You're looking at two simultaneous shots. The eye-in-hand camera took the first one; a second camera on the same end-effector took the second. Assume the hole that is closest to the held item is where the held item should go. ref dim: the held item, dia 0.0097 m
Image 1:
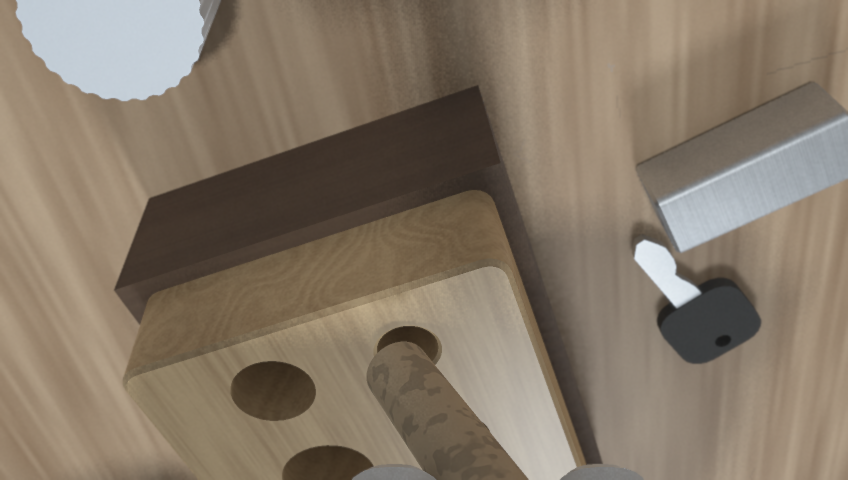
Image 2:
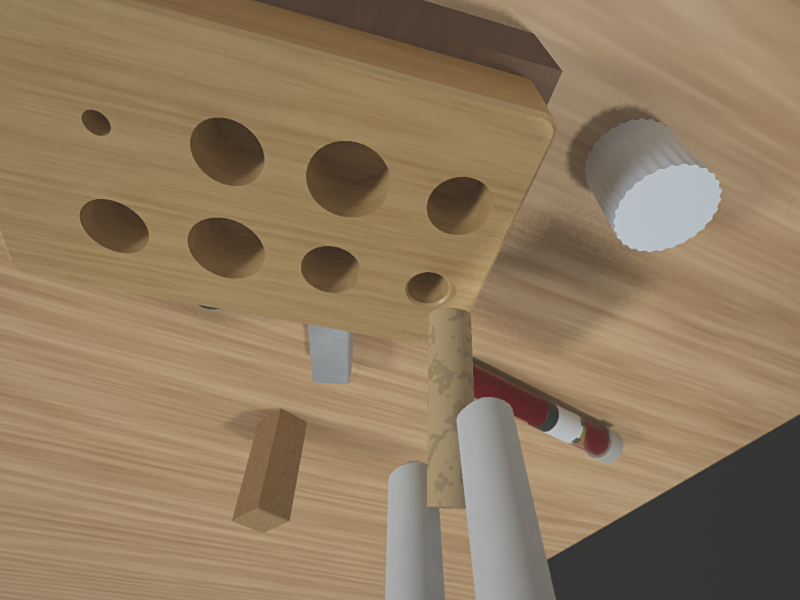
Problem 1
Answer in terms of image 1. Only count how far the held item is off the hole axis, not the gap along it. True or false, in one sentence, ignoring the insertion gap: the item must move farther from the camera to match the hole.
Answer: True, it must move farther from the camera.
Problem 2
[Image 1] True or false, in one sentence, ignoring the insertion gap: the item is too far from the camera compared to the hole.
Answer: False, it is not too far from the camera.
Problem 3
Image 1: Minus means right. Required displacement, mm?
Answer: -1.8 mm
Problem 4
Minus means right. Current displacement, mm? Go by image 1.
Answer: 1.8 mm
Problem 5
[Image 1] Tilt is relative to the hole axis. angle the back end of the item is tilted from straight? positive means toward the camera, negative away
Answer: +11°
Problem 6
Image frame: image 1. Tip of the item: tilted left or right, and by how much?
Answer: Left by 20°
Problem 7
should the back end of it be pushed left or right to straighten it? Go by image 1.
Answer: left
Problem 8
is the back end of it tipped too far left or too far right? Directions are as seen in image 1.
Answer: right
